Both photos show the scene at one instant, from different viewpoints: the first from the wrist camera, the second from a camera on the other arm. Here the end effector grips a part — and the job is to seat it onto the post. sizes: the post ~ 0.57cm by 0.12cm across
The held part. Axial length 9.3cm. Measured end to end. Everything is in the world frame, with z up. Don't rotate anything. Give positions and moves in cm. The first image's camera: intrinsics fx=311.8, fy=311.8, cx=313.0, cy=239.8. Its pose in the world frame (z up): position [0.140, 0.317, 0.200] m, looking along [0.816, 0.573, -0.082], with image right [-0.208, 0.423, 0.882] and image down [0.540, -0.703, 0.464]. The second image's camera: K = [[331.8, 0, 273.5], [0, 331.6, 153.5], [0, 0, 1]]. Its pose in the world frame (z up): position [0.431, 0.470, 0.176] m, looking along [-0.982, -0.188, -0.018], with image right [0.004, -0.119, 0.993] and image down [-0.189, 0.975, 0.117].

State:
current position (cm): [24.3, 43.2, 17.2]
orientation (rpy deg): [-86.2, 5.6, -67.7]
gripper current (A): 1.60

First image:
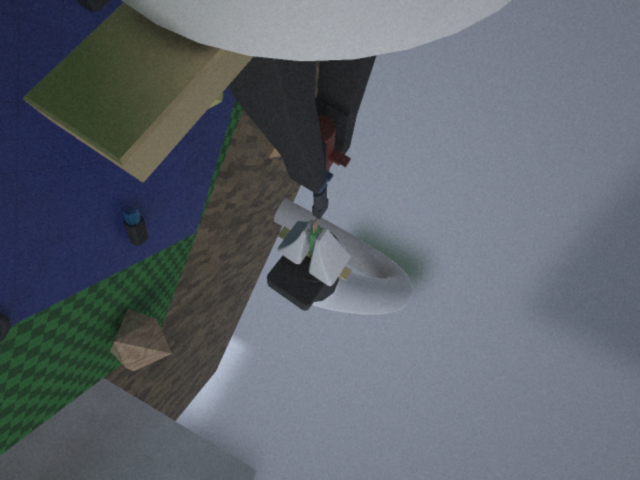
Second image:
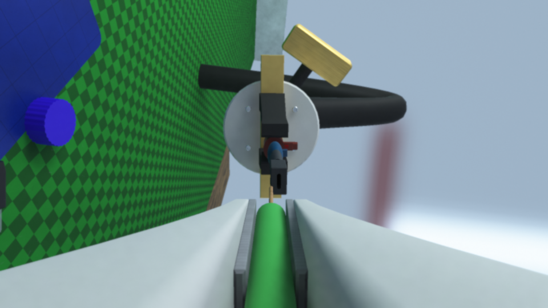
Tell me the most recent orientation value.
[-86.2, 5.6, -67.7]
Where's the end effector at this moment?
[24.3, 43.2, 17.2]
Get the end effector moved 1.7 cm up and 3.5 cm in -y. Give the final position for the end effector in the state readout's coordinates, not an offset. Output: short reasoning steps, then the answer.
Now at [24.3, 43.2, 17.2]
Move by [0.0, -3.5, 1.7]
x: 24.3 + 0.0 = 24.3
y: 43.2 - 3.5 = 39.7
z: 17.2 + 1.7 = 18.9
Final answer: [24.3, 39.7, 18.9]
